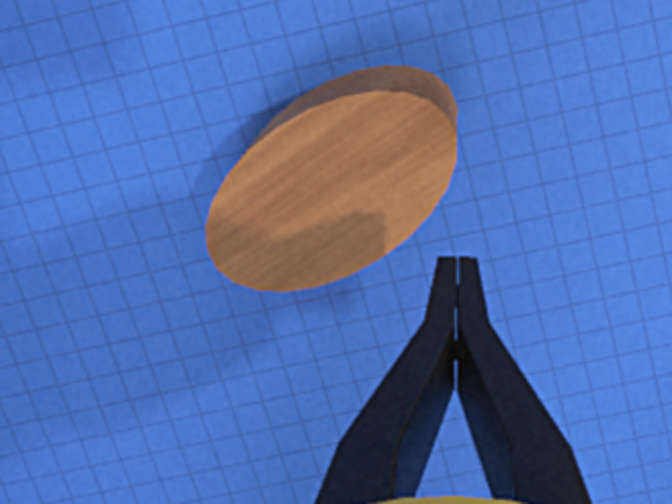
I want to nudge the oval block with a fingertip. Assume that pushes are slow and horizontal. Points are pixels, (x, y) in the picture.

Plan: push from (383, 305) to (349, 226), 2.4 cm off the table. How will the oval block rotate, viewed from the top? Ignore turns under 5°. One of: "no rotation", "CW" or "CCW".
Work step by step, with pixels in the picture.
In the picture, it goes mostly up.
The center of mass is at (337, 174). Projected to the push's height, it's at (332, 187).
The push's line passes through the center of mass.
Pushing up, through the center of mass, slides it with almost no turn.
Answer: no rotation
